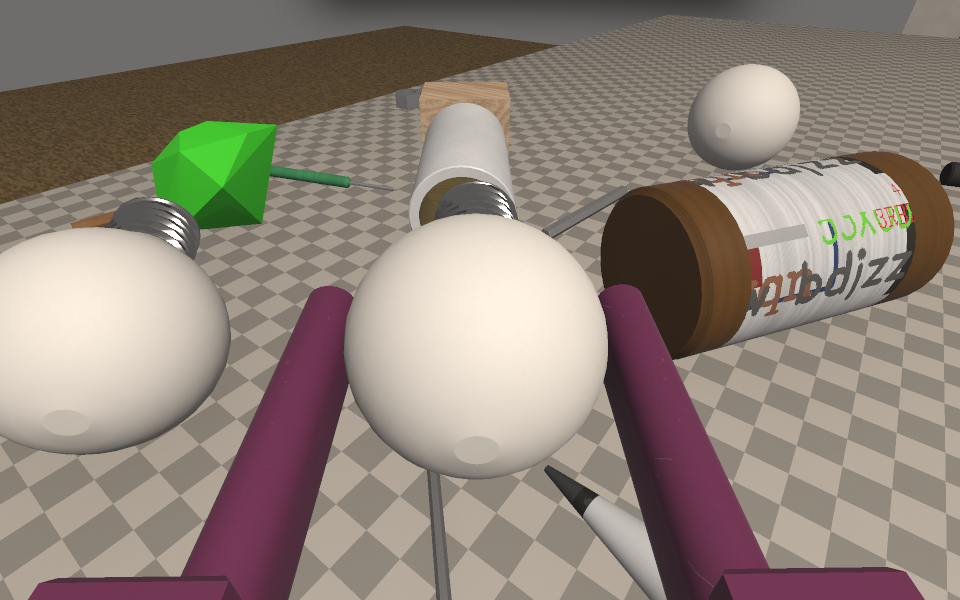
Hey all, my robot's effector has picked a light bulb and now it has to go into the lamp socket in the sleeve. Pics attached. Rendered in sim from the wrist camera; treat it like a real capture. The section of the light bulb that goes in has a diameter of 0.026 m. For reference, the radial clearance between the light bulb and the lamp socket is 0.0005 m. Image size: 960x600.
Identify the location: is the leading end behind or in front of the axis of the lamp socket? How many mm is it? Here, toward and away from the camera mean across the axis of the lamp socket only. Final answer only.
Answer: in front, 0.3 mm
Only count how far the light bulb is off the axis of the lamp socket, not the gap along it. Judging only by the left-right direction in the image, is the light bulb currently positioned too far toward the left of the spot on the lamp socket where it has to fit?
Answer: No
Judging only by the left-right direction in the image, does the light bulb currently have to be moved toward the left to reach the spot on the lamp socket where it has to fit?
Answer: Yes
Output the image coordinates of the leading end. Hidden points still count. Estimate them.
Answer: (475, 217)
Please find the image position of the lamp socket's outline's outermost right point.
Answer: (505, 219)
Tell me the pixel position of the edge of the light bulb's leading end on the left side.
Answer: (437, 216)
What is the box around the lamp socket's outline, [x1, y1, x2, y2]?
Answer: [419, 177, 505, 254]
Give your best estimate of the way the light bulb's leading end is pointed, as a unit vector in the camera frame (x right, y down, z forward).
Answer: [-0.01, -0.60, 0.80]
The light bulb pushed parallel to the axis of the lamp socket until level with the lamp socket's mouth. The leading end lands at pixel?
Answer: (475, 217)
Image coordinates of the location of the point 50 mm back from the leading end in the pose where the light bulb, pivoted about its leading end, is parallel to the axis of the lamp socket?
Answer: (476, 318)
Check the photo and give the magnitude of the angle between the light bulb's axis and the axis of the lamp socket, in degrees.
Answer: 0°
